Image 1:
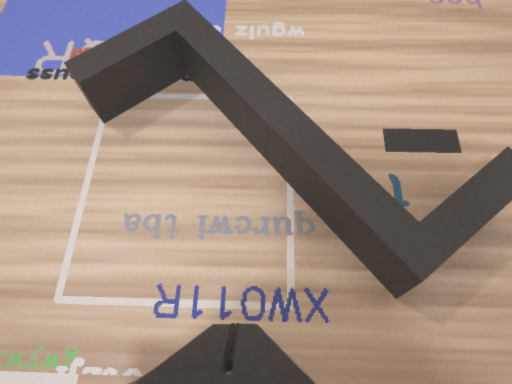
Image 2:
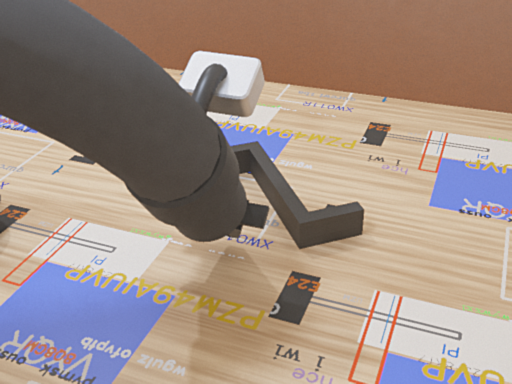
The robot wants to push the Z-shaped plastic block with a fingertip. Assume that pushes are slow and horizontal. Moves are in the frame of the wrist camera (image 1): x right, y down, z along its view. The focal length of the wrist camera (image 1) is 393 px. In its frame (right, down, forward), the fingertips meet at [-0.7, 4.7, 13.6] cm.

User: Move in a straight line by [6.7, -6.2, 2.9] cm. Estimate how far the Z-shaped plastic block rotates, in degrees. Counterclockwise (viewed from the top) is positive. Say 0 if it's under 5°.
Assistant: 23

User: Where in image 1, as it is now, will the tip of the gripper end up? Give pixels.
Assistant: [397, 157]

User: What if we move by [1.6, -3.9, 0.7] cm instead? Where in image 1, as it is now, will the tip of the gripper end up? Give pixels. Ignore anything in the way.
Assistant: [279, 214]

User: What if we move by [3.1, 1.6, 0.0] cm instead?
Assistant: [324, 374]

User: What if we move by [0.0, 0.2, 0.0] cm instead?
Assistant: [235, 334]

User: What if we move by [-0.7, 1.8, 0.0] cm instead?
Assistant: [213, 380]

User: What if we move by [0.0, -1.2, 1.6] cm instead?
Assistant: [238, 283]
